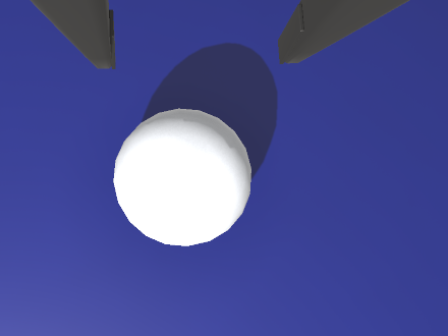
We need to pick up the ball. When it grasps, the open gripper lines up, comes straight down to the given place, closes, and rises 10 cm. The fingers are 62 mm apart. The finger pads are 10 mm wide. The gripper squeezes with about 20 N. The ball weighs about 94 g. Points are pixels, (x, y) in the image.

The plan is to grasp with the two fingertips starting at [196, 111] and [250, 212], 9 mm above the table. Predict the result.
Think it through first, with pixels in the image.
Way in: clear.
The fingers overlap it by 48 mm from their tips.
They only catch its edge, so the first finger pushes it aside.
Answer: A finger catches its edge, and pushes it aside.
